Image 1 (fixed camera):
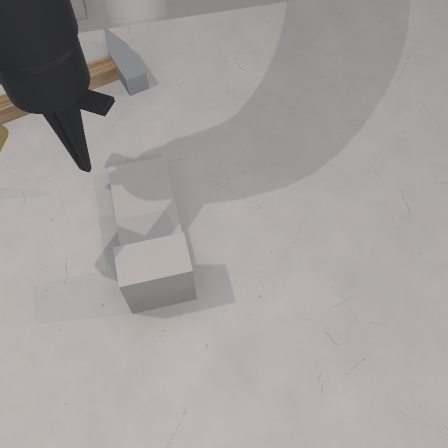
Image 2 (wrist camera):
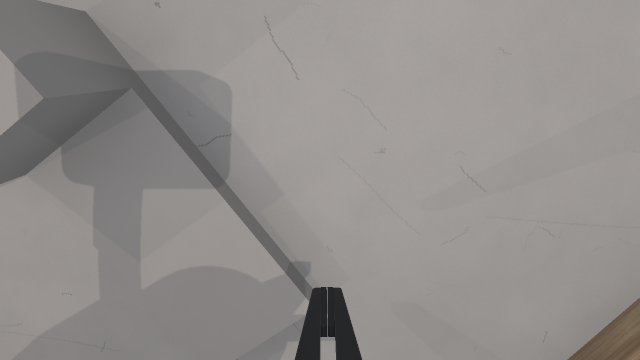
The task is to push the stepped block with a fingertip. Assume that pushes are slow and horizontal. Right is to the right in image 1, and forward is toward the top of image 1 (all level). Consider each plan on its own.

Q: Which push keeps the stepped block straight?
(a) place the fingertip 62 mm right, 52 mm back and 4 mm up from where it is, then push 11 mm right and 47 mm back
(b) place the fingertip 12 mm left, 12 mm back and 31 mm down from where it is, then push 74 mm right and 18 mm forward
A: (a)

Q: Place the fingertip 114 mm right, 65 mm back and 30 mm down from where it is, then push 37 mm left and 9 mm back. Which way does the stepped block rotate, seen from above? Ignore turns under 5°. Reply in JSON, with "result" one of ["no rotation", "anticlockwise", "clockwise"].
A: {"result": "no rotation"}

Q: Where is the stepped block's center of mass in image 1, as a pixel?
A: [152, 247]

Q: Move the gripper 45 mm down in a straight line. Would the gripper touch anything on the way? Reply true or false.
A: true

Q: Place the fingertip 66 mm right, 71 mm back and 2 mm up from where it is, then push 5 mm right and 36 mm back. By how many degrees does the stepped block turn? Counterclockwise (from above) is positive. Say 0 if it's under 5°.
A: 0

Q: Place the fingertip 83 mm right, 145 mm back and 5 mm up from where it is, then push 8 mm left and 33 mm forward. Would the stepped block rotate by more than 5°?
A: No
